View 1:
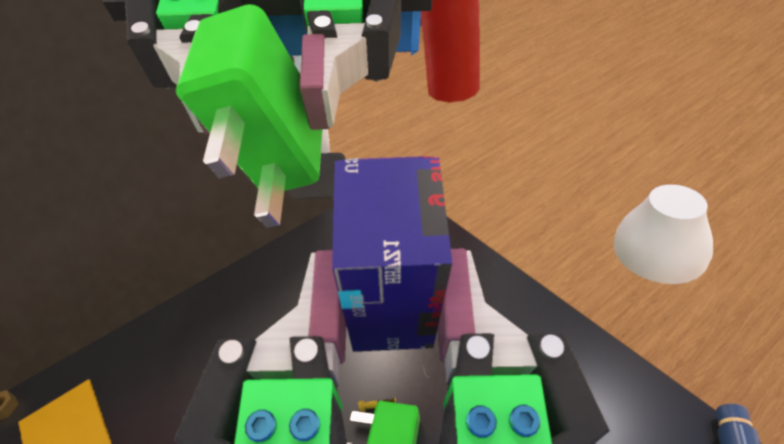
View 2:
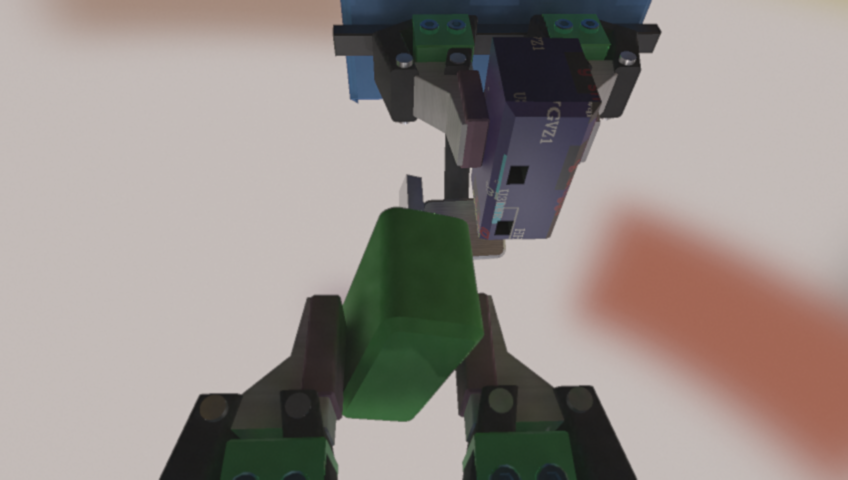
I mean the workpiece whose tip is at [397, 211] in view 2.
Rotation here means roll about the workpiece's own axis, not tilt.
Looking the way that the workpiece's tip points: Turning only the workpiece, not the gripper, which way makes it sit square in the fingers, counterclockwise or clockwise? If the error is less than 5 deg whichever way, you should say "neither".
counterclockwise

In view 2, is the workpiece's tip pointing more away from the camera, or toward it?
away

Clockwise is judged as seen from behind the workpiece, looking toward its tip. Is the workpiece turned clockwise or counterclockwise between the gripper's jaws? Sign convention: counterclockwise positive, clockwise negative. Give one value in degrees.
-17
